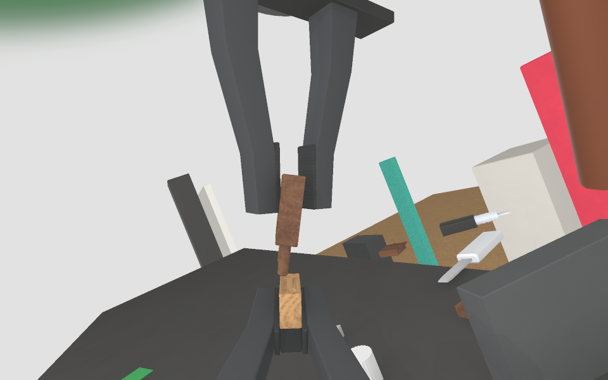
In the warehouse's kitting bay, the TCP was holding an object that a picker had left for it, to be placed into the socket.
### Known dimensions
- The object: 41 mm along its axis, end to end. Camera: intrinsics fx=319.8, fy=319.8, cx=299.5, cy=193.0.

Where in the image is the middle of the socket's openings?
(290, 282)
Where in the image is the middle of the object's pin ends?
(282, 268)
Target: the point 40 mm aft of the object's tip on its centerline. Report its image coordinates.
(292, 176)
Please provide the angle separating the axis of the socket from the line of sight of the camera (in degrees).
72°
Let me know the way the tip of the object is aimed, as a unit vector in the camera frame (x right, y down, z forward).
[-0.11, 0.99, 0.05]
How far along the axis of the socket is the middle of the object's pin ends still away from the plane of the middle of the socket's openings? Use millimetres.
7.1 mm
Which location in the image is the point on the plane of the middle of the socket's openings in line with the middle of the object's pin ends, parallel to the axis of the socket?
(282, 284)
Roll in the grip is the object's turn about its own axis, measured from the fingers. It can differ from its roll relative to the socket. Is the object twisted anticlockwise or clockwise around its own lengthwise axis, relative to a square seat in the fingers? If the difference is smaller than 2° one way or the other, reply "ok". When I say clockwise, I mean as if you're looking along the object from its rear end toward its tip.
clockwise
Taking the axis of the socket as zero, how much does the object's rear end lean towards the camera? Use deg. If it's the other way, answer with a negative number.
0
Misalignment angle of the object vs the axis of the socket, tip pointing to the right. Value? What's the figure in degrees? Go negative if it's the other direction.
-8
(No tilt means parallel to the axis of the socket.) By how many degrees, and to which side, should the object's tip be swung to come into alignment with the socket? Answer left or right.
8 degrees, right
